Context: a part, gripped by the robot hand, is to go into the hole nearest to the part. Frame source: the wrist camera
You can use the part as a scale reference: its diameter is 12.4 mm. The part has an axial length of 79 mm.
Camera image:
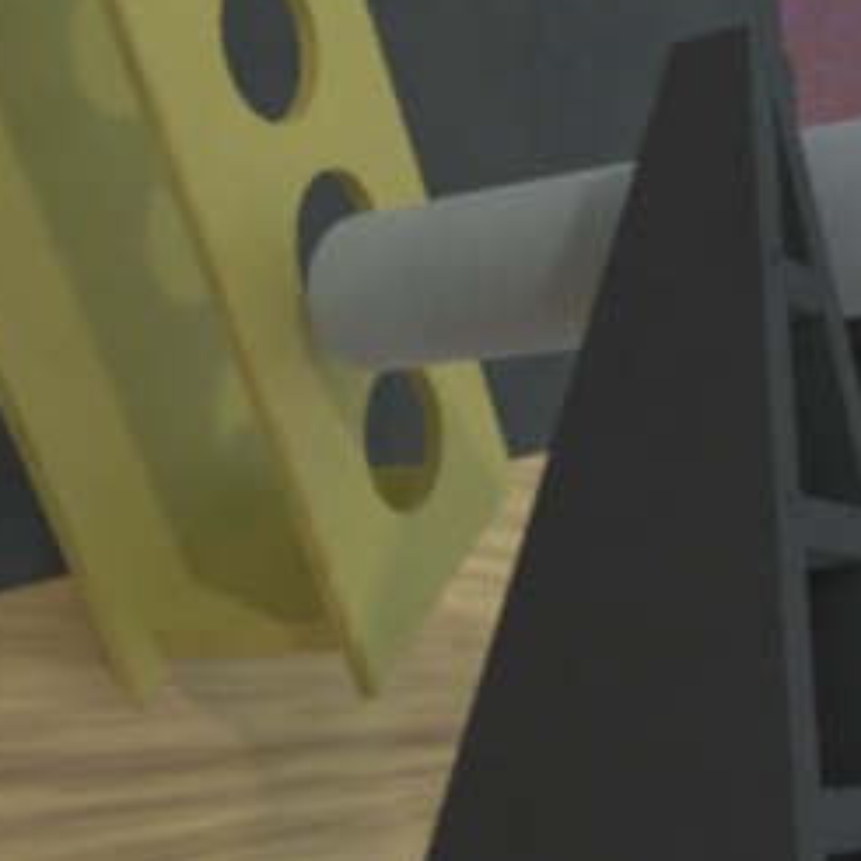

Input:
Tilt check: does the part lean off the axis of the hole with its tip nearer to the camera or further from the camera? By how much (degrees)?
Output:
17 deg further
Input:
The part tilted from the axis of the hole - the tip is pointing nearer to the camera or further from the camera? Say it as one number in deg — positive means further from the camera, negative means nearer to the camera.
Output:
+17
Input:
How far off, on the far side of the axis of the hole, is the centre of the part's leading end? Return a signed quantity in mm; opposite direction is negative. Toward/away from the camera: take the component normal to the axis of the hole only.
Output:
-3.1
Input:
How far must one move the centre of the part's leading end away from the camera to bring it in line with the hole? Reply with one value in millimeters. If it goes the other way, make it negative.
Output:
+3.1
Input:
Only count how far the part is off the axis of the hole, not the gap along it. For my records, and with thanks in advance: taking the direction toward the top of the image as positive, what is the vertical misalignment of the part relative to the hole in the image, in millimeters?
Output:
-3.9 mm
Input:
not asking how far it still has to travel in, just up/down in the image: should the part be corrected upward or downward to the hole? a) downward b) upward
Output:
b
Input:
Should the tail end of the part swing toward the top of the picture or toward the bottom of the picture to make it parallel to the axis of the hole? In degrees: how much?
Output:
2 deg down
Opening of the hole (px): (341, 247)
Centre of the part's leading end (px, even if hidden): (362, 293)
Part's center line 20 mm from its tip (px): (551, 265)
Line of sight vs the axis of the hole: 58 deg
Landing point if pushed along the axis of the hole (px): (325, 297)
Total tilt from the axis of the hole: 18 deg
